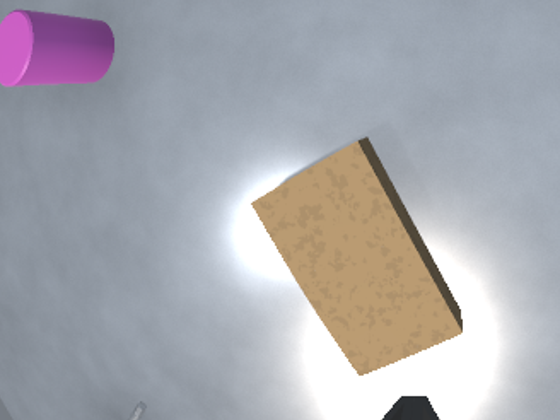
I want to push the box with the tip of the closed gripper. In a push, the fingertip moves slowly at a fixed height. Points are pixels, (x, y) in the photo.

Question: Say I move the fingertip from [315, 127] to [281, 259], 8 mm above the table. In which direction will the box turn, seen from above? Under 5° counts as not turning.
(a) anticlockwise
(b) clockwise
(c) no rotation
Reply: a
